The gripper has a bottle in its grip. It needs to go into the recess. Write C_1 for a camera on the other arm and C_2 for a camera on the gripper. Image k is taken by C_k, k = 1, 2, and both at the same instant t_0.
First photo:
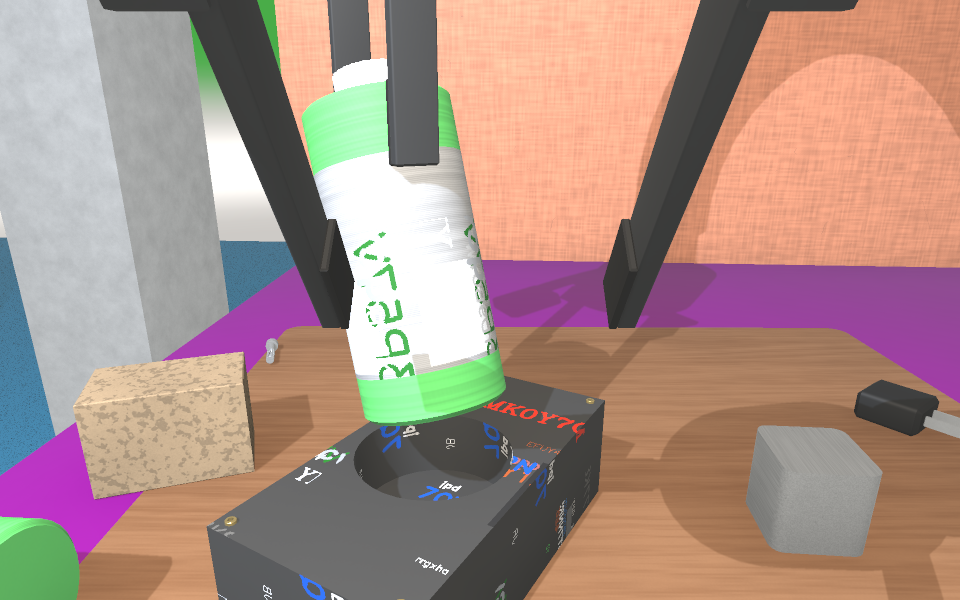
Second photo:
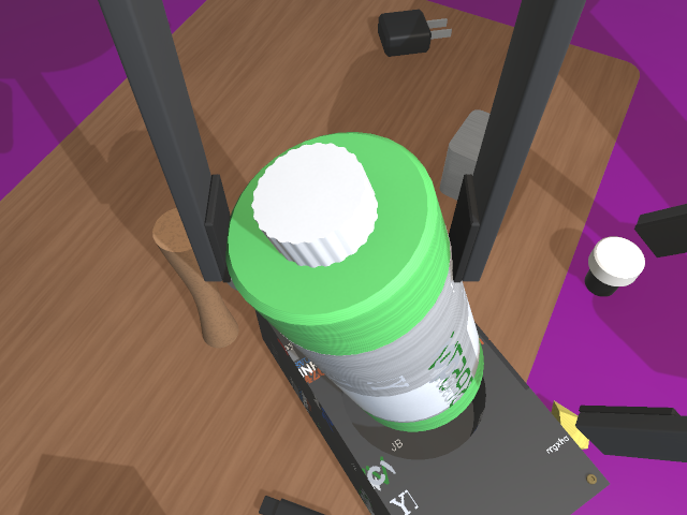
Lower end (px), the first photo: (436,404)
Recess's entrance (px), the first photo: (434,452)
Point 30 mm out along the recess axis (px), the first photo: (432,385)
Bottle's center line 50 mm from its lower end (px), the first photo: (411,282)
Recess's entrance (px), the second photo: (413,386)
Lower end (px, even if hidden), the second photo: (414,363)
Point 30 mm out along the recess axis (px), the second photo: (420,359)
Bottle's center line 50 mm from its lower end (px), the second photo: (387,319)
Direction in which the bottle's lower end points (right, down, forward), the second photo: [0.30, 0.45, 0.84]
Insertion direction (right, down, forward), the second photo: [0.00, 0.53, 0.85]
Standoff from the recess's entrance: 20.8 mm
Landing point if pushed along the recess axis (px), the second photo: (410,381)
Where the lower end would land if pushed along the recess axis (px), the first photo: (437,449)
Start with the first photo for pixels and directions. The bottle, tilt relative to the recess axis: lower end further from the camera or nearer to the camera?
Nearer
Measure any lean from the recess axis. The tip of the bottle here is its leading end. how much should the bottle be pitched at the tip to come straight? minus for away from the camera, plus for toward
-15°
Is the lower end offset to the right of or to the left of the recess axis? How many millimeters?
Right, 1.5 mm
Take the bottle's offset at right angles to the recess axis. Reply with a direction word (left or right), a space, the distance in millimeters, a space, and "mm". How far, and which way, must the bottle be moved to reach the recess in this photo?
left 1.5 mm
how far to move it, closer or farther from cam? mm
closer, 2.1 mm
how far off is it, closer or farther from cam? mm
farther, 2.1 mm
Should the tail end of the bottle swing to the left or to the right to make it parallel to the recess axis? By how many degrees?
Right, 10°
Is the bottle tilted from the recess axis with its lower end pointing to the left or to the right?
Right
